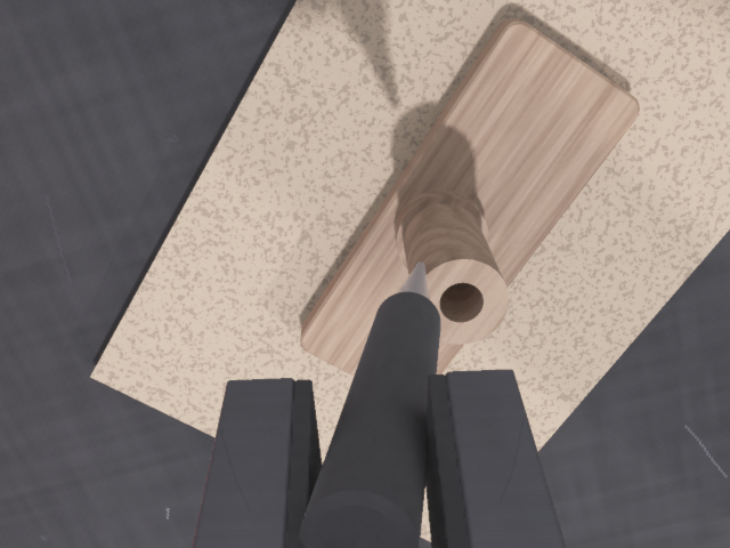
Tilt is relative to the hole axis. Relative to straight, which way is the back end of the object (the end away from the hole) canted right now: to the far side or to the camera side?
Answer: Camera side
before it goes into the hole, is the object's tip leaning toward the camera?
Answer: no
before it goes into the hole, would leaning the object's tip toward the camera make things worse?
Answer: no
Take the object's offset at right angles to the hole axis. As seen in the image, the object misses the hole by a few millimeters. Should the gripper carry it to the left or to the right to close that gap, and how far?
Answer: To the right, 7.0 mm
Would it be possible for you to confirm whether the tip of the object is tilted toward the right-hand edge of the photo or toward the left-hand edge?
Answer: It is tilted toward the right-hand edge.
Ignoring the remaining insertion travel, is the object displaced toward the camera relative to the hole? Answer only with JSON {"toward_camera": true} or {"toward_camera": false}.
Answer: {"toward_camera": true}
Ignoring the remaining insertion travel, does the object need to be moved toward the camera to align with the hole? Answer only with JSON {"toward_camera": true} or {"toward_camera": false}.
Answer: {"toward_camera": false}
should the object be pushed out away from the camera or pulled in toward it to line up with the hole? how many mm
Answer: pushed out away from the camera, 12.1 mm
